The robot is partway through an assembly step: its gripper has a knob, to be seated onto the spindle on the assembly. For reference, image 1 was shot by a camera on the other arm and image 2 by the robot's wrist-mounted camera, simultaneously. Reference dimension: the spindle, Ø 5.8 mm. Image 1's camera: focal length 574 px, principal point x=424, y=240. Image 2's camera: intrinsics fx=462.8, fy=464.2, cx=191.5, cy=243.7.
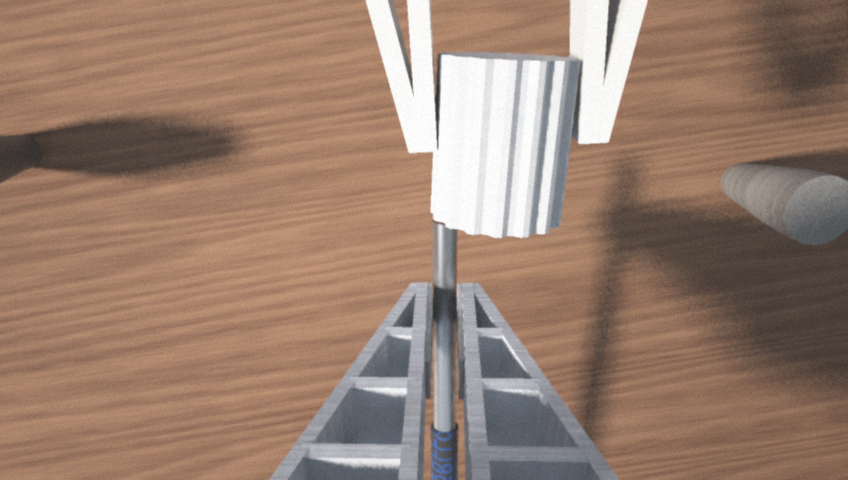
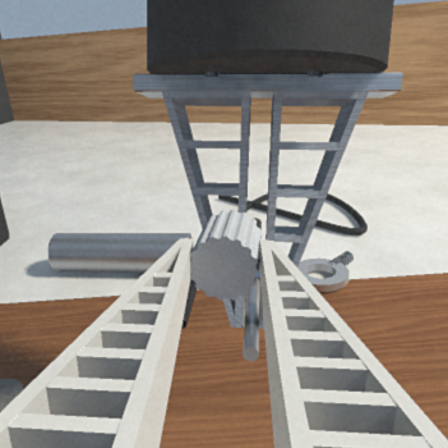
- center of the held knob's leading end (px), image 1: x=495, y=215
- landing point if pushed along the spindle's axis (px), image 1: x=491, y=337

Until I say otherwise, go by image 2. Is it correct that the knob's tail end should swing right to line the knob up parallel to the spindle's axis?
yes

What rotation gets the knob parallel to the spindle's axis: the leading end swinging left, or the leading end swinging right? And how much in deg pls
2.6° left
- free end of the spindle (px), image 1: x=444, y=220
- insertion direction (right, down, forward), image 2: [0.14, -0.37, 0.92]
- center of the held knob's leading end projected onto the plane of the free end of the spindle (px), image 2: x=235, y=217

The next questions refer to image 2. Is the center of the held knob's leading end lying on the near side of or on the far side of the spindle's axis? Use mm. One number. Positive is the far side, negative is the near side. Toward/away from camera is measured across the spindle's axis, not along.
-51

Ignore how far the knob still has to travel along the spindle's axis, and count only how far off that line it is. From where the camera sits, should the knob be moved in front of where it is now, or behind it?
behind
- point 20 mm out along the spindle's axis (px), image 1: x=444, y=133
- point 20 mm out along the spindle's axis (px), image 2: x=249, y=391
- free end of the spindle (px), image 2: x=250, y=354
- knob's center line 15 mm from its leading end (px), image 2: x=225, y=260
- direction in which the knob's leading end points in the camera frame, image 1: [-0.03, 0.93, 0.36]
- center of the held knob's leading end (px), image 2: x=231, y=238
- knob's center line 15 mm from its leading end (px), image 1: x=505, y=100
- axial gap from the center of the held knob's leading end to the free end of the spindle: 19 mm
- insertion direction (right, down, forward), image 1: [0.01, 0.93, 0.36]

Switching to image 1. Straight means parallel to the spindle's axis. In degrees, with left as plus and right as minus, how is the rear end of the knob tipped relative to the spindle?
-2.6°

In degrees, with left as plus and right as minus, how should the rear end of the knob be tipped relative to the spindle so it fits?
+2.6°
